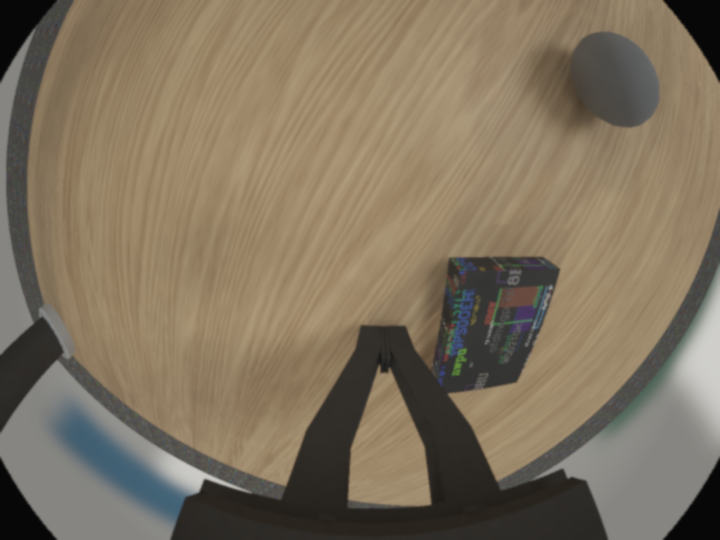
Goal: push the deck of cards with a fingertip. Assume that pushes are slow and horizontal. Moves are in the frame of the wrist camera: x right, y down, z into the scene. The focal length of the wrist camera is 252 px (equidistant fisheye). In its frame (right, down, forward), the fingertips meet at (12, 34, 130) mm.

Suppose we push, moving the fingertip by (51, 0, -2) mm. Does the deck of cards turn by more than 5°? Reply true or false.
false

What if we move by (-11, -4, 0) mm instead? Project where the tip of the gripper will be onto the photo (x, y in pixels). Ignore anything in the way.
(361, 325)
